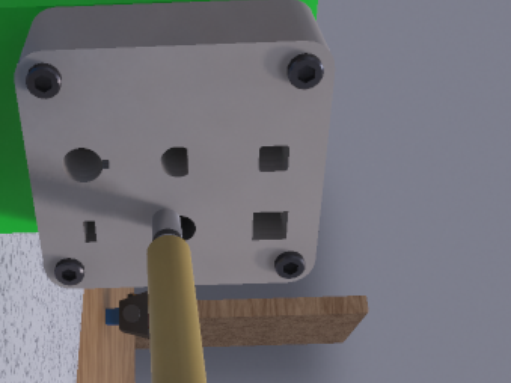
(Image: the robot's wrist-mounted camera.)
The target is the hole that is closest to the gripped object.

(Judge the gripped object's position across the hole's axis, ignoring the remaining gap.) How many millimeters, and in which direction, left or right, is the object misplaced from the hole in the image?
3 mm, left
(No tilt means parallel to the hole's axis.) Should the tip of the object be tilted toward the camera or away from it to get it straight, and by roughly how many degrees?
Toward the camera, 4°
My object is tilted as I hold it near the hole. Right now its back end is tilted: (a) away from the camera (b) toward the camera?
b
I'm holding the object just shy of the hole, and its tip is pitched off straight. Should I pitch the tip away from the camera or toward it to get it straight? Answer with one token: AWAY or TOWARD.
TOWARD
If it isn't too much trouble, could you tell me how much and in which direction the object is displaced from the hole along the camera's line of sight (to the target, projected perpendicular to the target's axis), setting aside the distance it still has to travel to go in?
3 mm toward the camera
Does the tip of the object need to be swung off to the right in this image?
Yes.
